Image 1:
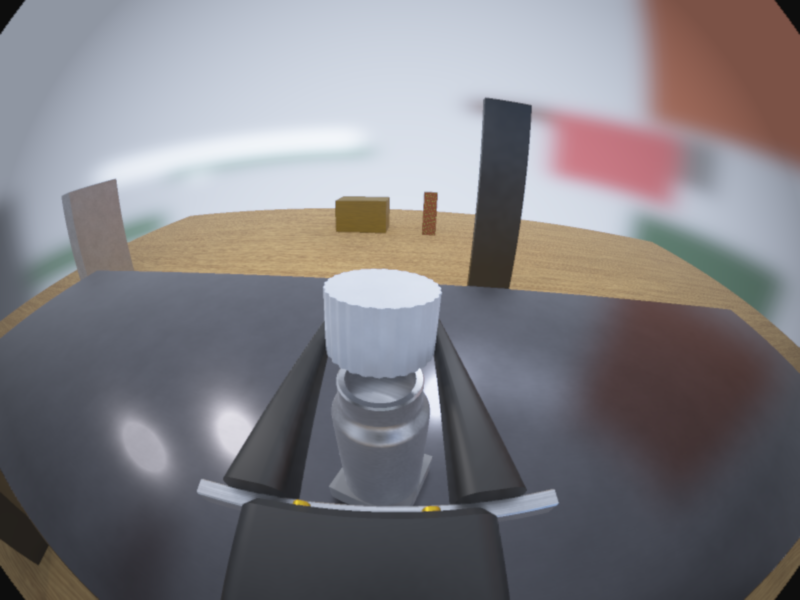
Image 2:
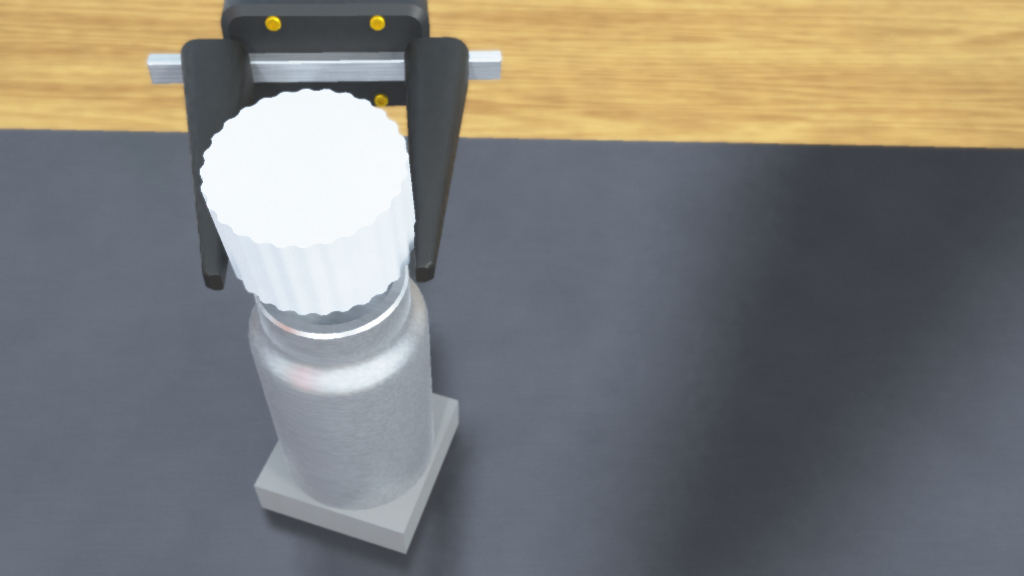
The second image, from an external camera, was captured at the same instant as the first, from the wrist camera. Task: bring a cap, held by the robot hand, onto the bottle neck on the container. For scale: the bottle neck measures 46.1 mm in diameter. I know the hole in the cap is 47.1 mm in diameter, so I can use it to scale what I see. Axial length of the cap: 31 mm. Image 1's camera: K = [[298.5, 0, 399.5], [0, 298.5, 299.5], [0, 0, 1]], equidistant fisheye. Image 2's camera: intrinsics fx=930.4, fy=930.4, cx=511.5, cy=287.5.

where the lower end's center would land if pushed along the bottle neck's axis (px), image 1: x=380, y=374
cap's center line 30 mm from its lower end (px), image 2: x=305, y=166
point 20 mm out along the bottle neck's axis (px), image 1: x=379, y=345
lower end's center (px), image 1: x=380, y=346
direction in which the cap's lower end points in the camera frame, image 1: [-0.06, 0.93, 0.37]
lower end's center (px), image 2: x=323, y=235

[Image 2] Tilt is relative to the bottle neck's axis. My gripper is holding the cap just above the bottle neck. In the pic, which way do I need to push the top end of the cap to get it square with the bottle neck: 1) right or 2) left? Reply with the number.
1

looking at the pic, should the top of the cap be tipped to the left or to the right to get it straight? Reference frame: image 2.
right

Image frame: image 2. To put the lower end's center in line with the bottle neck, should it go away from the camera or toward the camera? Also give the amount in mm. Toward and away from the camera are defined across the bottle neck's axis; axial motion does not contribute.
away, 1 mm

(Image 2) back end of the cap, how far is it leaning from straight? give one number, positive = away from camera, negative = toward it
-6°
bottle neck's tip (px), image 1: x=380, y=376
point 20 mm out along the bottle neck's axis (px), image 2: x=323, y=229
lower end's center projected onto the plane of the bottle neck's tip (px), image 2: x=330, y=277
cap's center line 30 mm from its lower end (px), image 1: x=382, y=287
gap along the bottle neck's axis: 19 mm
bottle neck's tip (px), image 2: x=331, y=274

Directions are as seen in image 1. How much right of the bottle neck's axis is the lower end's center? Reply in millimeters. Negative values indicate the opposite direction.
0

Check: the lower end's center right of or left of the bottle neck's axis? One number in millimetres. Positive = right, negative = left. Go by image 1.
0
